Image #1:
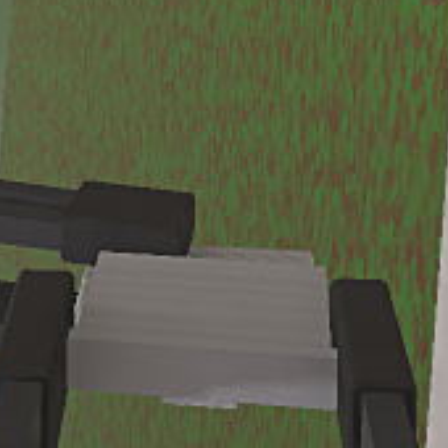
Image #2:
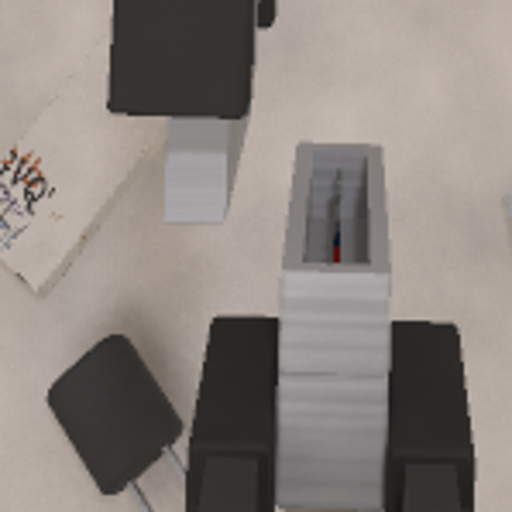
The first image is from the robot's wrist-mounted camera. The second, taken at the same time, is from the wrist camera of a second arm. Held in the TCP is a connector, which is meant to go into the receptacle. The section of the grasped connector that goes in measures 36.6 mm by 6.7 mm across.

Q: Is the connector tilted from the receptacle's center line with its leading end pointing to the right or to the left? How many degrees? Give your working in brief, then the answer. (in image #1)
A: Leading end at [211, 278]
20 mm back along its center line: [201, 362]
If it were straight, that would be at [205, 363]
The difference has a component of 4.0 px to the left
At about 7.02 px/mm, that's 4.0 / 7.02 = 0.6 mm
Its back end leans asin(0.6 / 20) = 2° that way, so its leading end points to the right
Final answer: Right, 2°

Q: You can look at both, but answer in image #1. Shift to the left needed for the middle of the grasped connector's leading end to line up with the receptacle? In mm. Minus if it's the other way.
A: 1.8

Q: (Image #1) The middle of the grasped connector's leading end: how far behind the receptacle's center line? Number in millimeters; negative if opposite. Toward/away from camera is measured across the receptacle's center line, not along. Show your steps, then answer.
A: Image #1: leading end at [211, 278], receptacle at [194, 361]
Image #2: leading end at [212, 162], receptacle at [338, 199]
Let g be the gap along the axis, d the offset away from image #1's camera, and s the offset to the right in image #1
s ≈ 1.8 mm
In image #1 it looks -11.2 mm out along the axis: 0.57 g + 0.82 d - 0.01 s = -11.2
In image #2 it looks 3.7 mm out along the axis: 0.94 g - 0.02 d + 0.33 s = 3.7
Solving: g = 3.0 mm, d = -15.7 mm
Final answer: -15.7
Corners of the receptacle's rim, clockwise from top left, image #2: [312, 147], [366, 149], [370, 265], [302, 262]
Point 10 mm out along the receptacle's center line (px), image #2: [340, 113]
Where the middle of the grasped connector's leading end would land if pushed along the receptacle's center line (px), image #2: [211, 187]
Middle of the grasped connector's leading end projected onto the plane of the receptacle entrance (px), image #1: [212, 267]
